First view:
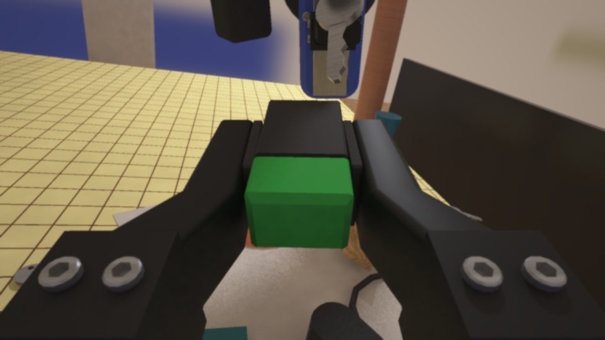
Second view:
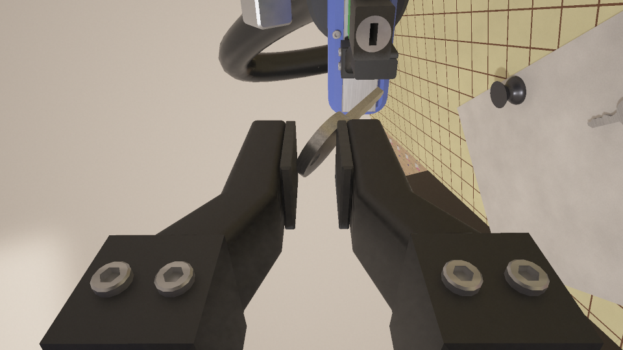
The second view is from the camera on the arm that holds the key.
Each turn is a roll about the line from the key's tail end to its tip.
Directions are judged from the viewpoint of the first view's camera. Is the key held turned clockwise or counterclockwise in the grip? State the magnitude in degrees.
24 deg counterclockwise

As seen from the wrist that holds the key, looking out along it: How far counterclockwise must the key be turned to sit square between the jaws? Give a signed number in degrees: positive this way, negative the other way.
+24

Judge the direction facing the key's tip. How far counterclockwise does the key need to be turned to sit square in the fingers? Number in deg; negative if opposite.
-24

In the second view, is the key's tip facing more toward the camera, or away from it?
away
